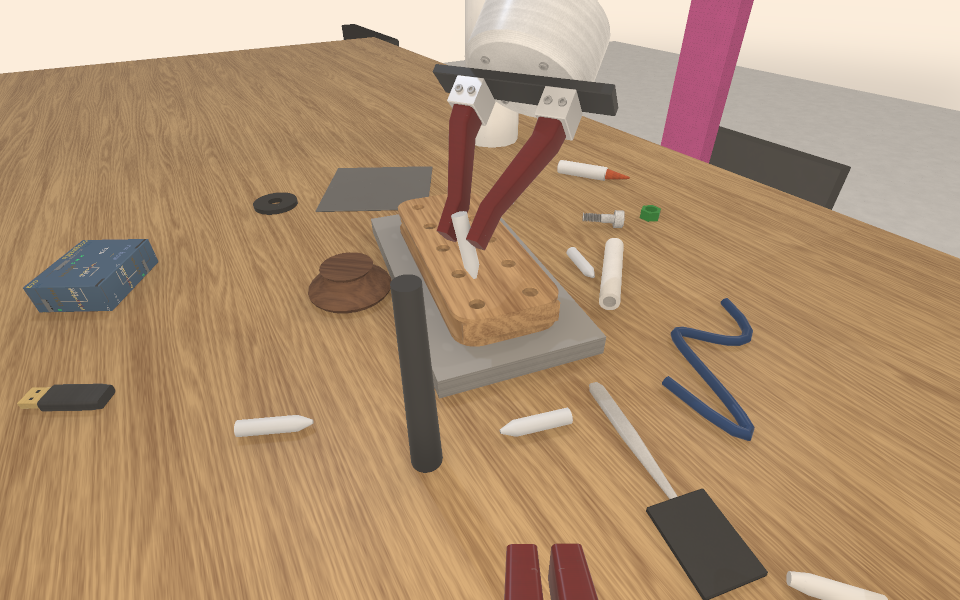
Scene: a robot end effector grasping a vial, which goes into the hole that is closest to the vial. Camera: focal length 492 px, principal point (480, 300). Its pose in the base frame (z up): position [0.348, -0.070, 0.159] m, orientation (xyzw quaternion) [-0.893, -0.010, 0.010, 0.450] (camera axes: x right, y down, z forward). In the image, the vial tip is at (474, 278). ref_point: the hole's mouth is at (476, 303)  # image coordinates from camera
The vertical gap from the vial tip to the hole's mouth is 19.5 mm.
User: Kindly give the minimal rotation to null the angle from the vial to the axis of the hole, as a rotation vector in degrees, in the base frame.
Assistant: [7, 12, 0]

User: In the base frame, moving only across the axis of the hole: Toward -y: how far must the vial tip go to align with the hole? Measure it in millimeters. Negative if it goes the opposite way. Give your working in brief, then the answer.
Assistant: Move to the right ≈ 1.0 mm, along [1.00, 0.04, 0.00]
Move further from the camera ≈ 1.8 mm, along [-0.04, 1.00, 0.00]
y: 1.0 × 0.04 + 1.8 × 1.0 = 1.8 mm
Answer: -1.8

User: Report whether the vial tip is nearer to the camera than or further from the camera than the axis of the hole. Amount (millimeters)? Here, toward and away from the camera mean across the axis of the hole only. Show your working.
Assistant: Leading end at (474, 278), hole at (476, 303)
Gap along the axis ≈ 19.5 mm
Pushed straight in, it lands at (475, 305)
Its miss has a component of 1.8 px nearer to the camera
Scale that way ≈ 1.03 px/mm
Offset = 1.8 / 1.03 = 1.7 mm
Answer: 1.7 mm nearer

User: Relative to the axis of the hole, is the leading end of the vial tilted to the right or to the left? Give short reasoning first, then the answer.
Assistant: Leading end at (474, 278)
30 mm back along its center line: (462, 228)
If it were straight, that would be at (473, 230)
The difference has a component of 11.5 px to the left
At about 1.89 px/mm, that's 11.5 / 1.89 = 6.1 mm
Its rear end leans asin(6.1 / 30) = 12° that way, so its leading end points to the right
Answer: Right

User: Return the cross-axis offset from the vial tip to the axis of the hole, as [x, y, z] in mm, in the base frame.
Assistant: [0.9, 1.8, 0.0]

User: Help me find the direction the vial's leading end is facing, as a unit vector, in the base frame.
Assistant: [0.21, -0.13, -0.97]

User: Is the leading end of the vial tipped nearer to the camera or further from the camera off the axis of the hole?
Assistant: Nearer
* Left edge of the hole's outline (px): (468, 303)
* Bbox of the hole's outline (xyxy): [468, 299, 485, 308]
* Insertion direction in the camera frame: [0.01, 0.80, 0.59]
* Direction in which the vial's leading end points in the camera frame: [0.21, 0.86, 0.47]
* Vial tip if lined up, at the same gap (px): (476, 276)
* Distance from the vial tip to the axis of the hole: 2.1 mm
